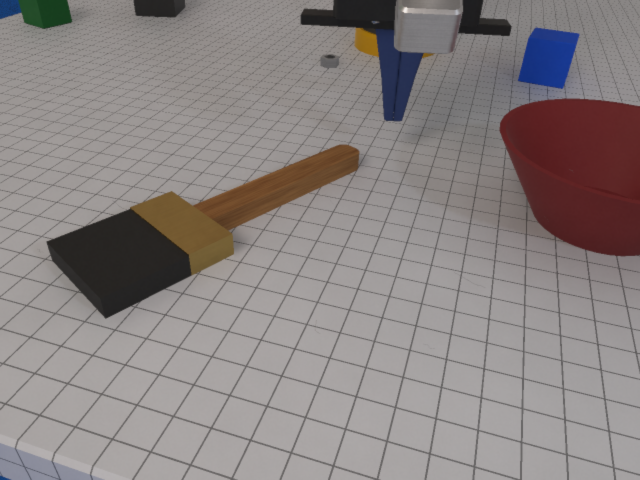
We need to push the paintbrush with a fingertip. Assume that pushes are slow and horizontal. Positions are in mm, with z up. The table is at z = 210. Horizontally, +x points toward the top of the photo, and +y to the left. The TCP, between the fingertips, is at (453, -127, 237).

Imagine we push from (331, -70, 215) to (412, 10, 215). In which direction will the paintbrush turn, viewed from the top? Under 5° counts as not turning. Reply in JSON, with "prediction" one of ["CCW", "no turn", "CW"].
{"prediction": "CCW"}
